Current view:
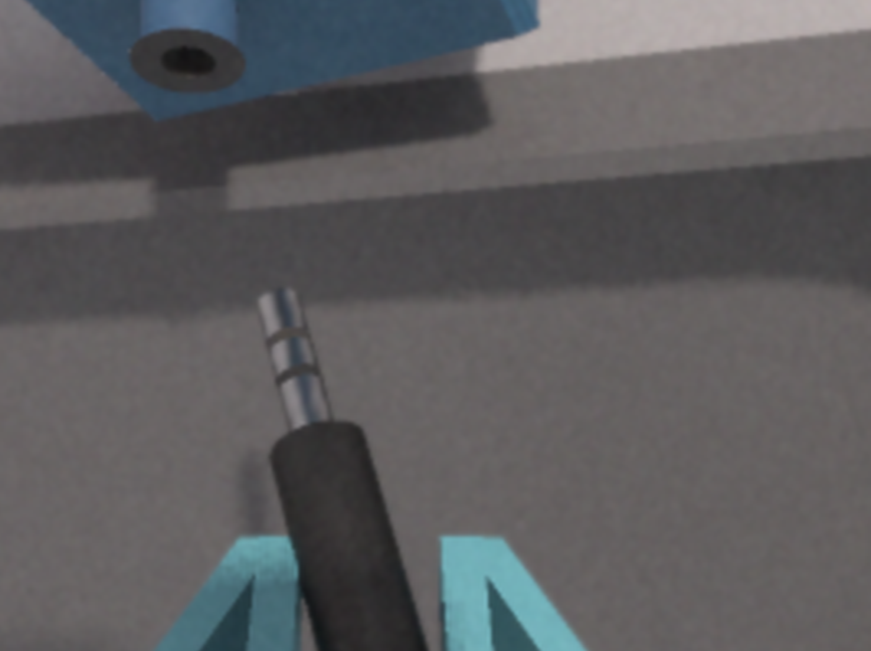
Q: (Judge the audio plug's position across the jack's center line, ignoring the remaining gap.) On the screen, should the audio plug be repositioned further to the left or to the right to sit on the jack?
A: It should be repositioned further to the left.
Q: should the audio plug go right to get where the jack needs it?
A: no
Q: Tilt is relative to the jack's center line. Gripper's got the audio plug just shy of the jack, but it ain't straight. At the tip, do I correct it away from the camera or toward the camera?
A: Toward
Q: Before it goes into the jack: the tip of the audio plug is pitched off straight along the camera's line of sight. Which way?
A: Away from the lens
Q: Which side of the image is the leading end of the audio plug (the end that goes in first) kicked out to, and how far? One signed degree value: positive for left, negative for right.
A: 12°
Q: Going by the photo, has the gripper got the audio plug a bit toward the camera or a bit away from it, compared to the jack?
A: A bit away from the camera, 14.1 mm.
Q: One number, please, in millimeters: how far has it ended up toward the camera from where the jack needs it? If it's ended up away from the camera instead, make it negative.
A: -14.1 mm
